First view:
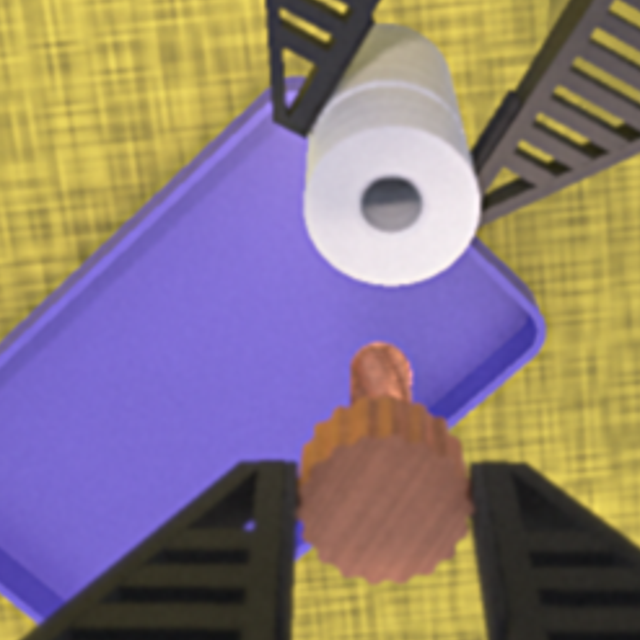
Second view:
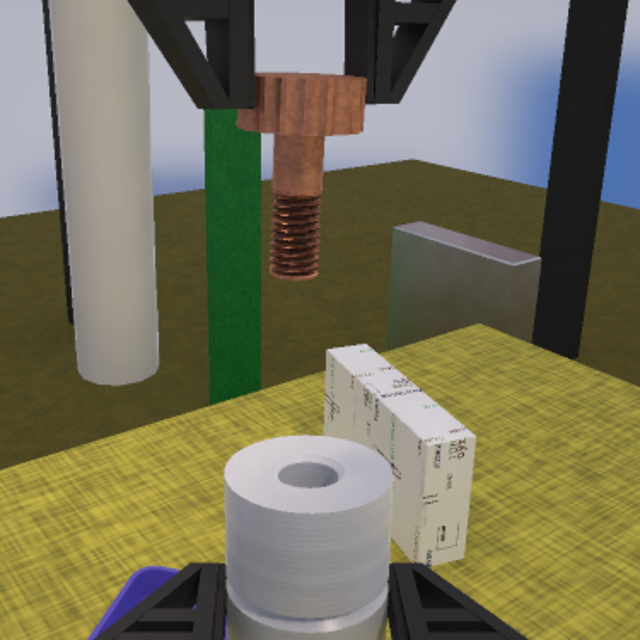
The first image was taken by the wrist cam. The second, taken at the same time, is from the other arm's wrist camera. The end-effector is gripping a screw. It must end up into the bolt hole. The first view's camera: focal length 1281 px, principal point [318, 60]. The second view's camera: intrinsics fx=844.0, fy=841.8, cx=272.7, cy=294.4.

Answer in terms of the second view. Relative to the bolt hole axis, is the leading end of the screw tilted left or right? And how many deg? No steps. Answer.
2 deg left

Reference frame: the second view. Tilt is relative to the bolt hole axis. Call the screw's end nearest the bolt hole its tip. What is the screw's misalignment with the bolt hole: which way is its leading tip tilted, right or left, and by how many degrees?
Left, 2 degrees

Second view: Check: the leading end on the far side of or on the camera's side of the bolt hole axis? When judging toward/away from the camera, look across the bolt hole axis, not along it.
far side

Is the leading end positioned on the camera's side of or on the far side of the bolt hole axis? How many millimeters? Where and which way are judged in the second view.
6.7 mm to the far side

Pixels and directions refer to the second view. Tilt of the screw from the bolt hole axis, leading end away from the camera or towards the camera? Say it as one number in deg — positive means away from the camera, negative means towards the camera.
2

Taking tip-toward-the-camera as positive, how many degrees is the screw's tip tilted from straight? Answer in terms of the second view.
-2 degrees
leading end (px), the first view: [379, 367]
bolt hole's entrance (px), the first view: [391, 207]
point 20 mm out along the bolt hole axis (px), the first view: [398, 294]
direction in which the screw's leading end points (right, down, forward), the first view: [0.03, -0.28, 0.96]
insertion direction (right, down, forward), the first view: [0.02, -0.33, 0.95]
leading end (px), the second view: [293, 274]
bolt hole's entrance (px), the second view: [308, 470]
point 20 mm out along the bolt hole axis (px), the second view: [310, 309]
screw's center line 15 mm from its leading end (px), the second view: [298, 148]
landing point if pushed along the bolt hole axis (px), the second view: [292, 445]
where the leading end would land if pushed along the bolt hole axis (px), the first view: [374, 260]

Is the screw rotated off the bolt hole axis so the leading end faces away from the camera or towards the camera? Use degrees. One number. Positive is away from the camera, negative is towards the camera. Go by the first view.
3

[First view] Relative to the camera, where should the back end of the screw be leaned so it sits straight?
Away from the camera
